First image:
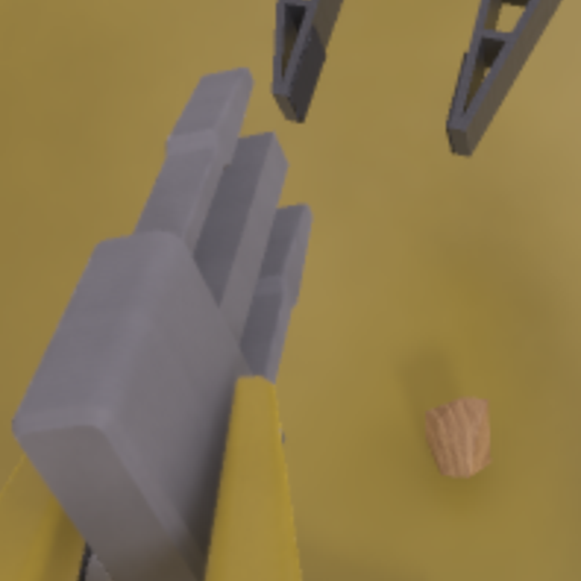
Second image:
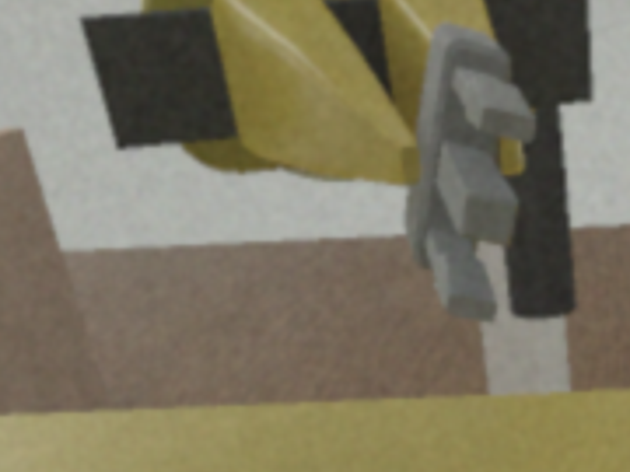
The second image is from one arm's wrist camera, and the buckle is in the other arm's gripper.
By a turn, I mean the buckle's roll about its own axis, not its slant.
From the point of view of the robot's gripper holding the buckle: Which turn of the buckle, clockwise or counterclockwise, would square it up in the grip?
clockwise

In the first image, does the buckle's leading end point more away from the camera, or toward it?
away

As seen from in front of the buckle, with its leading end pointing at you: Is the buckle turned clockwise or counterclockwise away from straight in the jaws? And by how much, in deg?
17° clockwise
